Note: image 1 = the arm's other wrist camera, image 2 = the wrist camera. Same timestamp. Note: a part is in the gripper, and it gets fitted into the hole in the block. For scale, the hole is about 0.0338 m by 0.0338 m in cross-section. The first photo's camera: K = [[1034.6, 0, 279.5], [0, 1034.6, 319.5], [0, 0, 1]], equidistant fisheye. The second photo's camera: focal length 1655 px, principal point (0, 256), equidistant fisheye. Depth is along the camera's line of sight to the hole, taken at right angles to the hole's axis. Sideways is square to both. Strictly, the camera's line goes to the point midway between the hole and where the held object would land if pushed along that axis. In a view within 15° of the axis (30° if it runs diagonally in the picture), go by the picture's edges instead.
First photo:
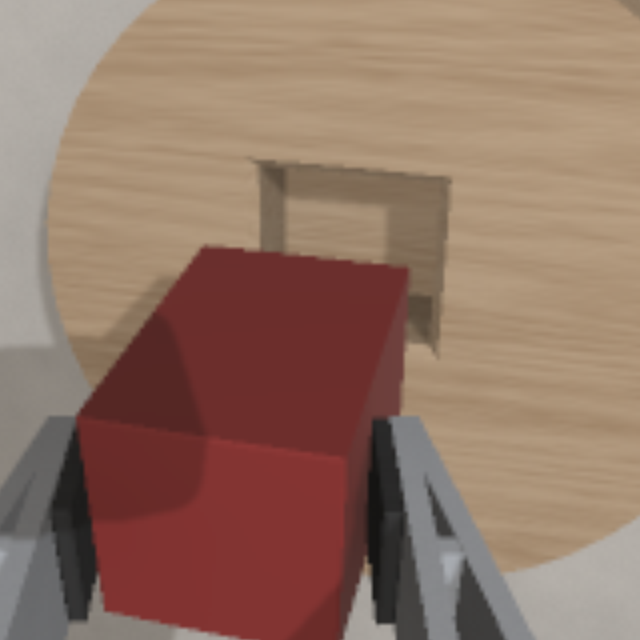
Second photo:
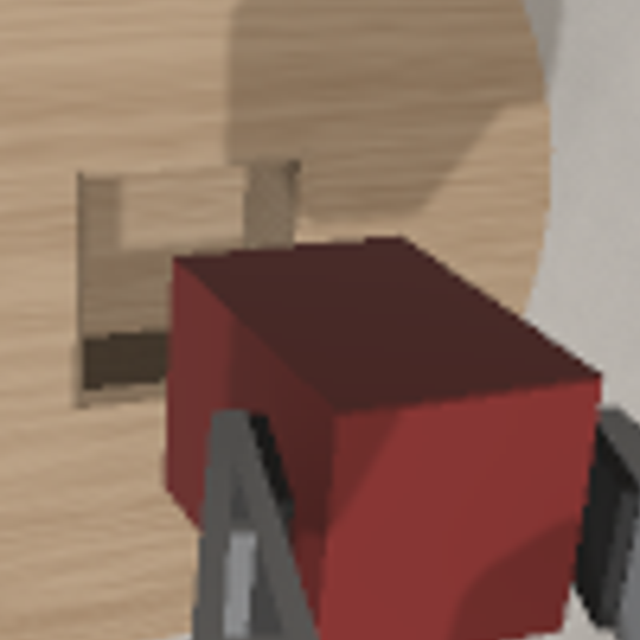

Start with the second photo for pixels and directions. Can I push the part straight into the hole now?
Yes. It's lined up and straight, so push it straight in.
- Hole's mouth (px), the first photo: (344, 261)
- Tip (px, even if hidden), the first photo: (304, 345)
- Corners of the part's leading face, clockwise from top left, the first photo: (207, 246), (407, 268), (396, 439), (214, 413)
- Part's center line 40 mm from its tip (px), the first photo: (233, 498)
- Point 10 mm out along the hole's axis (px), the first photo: (333, 285)
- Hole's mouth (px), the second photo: (196, 280)
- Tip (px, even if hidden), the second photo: (281, 360)
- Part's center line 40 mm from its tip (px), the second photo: (421, 493)
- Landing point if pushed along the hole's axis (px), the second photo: (197, 280)
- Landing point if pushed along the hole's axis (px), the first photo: (343, 262)
